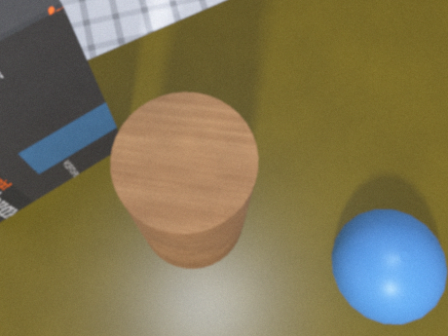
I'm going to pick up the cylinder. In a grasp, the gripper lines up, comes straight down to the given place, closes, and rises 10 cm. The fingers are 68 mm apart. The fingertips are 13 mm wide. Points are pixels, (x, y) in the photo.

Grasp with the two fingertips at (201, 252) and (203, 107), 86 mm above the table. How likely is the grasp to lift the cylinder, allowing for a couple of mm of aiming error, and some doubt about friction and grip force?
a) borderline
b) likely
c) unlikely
b
